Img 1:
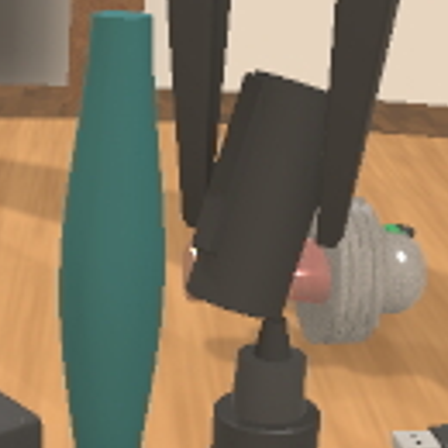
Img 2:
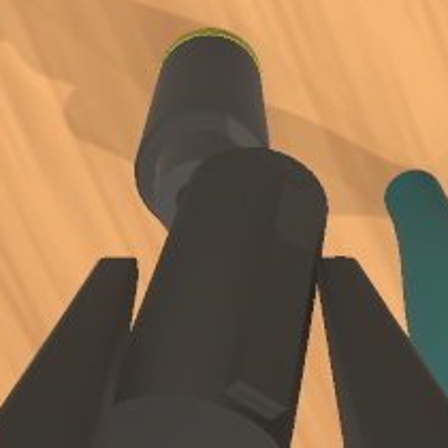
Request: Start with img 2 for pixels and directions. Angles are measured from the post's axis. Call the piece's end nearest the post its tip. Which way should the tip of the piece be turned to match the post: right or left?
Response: Left

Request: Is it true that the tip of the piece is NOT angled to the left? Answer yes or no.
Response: yes

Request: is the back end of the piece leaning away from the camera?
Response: yes

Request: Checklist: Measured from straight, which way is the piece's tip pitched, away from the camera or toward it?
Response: The tip is pitched 14° toward the camera.

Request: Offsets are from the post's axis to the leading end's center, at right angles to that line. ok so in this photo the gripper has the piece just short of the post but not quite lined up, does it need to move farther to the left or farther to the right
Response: farther to the left

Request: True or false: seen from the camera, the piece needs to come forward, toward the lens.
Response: False
